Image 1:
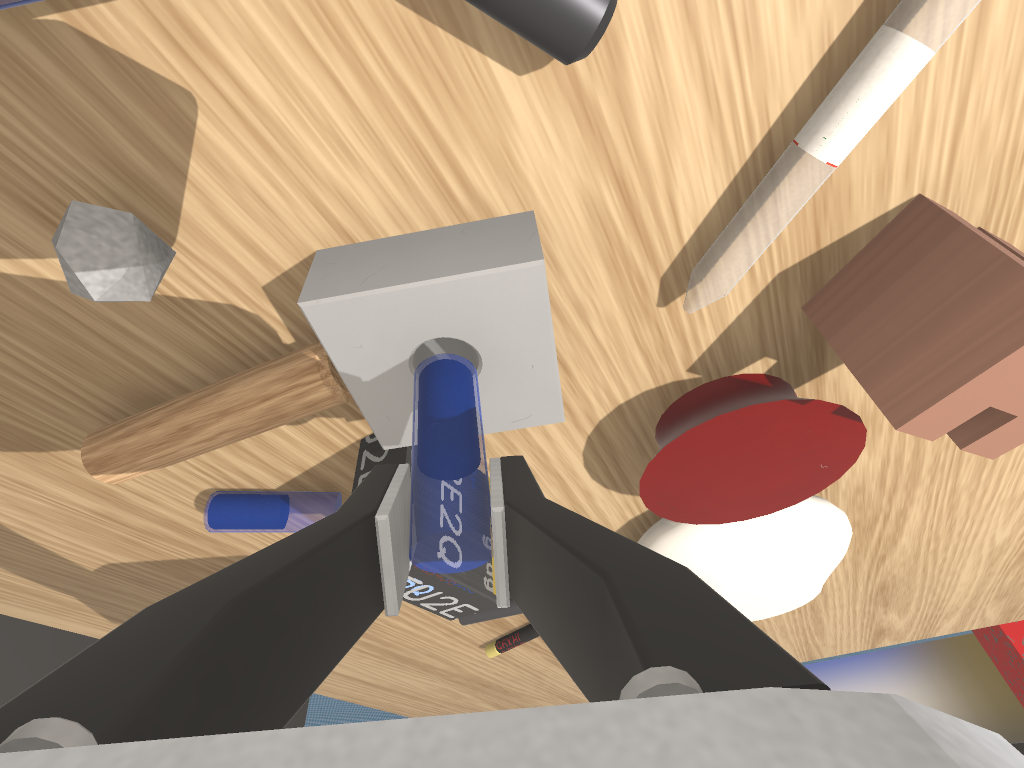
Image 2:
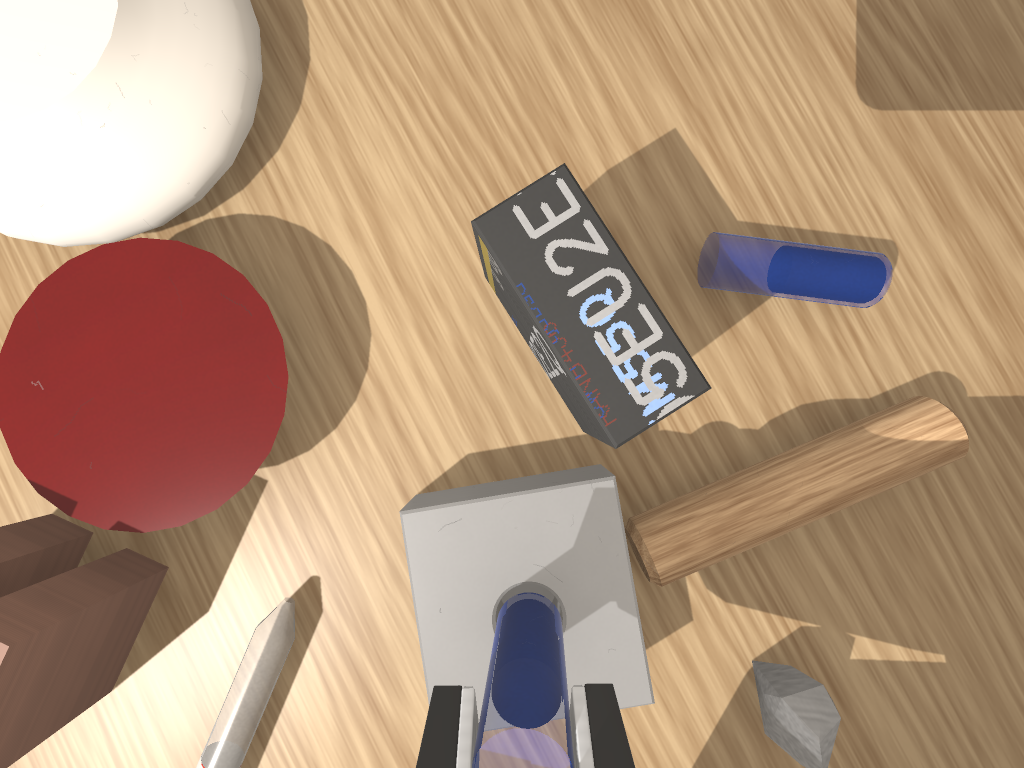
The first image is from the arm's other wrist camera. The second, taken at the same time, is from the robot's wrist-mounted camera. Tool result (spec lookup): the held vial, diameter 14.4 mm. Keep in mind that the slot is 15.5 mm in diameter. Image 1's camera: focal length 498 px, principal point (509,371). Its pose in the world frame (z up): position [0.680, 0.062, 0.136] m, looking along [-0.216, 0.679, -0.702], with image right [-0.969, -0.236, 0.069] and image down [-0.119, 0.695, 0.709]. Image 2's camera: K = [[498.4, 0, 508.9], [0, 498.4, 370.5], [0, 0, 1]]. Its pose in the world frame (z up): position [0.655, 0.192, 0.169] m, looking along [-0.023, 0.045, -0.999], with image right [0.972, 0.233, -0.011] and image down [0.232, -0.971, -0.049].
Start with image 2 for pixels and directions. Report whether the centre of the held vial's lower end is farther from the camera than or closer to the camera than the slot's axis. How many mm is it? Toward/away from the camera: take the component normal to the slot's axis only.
Closer, 0.5 mm
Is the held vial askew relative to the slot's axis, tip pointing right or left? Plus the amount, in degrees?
Right, 3°
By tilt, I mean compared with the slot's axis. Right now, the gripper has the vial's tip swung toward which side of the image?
Right
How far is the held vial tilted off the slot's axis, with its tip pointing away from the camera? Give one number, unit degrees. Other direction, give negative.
-2
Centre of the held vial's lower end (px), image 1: (445,374)
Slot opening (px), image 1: (445,364)
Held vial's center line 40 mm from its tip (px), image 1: (452,534)
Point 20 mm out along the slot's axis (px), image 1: (443,433)
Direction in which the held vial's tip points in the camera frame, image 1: [-0.12, -0.68, 0.73]
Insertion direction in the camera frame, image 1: [-0.07, -0.71, 0.70]
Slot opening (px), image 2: (529,619)
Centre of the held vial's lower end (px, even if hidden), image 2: (529,622)
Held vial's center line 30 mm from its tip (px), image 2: (525,714)
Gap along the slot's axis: 2.7 mm
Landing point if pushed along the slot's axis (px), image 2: (529,617)
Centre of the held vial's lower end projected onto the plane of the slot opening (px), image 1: (446,366)
